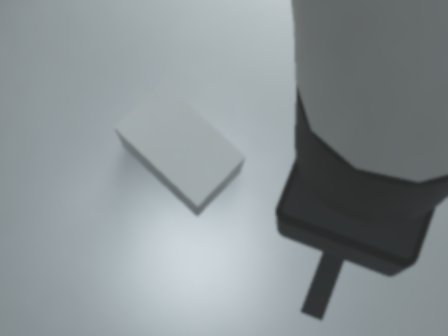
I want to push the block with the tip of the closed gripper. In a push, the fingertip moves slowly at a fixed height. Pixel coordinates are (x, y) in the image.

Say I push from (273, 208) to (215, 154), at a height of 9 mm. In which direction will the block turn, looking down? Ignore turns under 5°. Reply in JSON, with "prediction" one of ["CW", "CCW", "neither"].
{"prediction": "CCW"}
